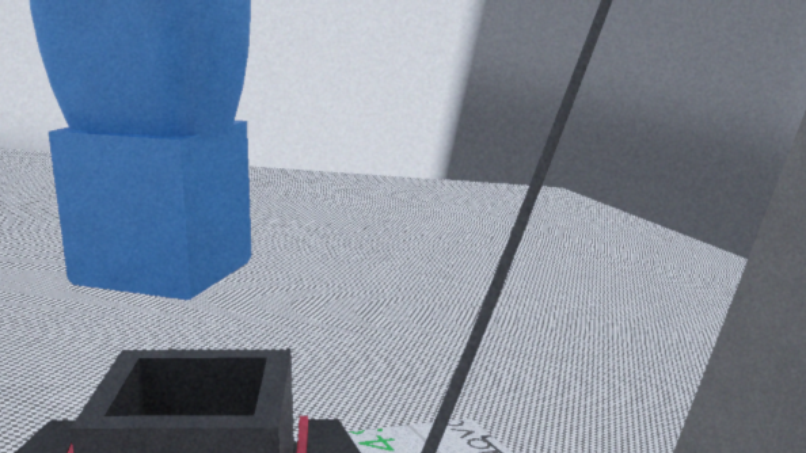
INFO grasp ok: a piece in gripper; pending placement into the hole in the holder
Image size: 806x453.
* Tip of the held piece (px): (164, 273)
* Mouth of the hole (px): (191, 384)
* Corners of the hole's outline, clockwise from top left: (138, 358), (267, 357), (254, 415), (103, 416)
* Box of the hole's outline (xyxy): [103, 357, 267, 416]
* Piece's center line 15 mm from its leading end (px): (153, 137)
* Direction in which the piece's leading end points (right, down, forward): [-0.01, 0.91, 0.41]
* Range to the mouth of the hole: 10.1 cm
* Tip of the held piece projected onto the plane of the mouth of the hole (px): (175, 390)
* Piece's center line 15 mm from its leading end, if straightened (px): (151, 136)
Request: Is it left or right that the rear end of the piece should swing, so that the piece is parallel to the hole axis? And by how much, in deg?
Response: 1° left
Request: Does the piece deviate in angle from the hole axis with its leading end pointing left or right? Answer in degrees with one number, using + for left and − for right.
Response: 1
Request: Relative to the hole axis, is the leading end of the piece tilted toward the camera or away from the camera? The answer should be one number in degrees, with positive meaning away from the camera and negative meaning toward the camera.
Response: 1
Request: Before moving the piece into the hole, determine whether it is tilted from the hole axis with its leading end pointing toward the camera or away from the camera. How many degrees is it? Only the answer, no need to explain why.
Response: 1° away
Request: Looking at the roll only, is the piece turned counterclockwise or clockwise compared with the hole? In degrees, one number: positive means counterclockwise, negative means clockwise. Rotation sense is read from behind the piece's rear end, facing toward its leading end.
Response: -19
